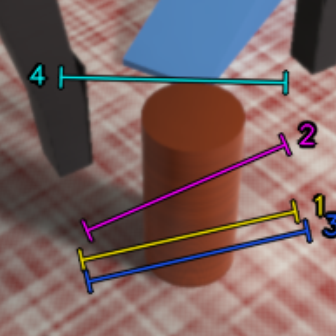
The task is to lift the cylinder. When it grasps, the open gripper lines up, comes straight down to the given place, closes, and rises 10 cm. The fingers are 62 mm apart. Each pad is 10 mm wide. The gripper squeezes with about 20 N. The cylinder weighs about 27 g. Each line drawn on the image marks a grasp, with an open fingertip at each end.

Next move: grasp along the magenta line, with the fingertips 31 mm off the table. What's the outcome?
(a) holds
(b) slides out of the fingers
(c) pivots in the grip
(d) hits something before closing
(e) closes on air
a
